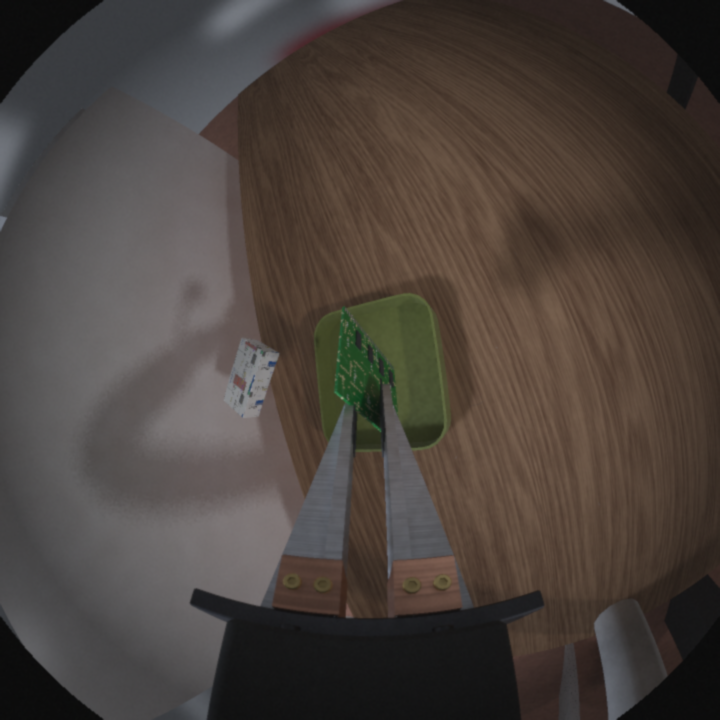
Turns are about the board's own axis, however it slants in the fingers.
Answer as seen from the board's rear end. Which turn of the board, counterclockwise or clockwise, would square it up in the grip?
Clockwise
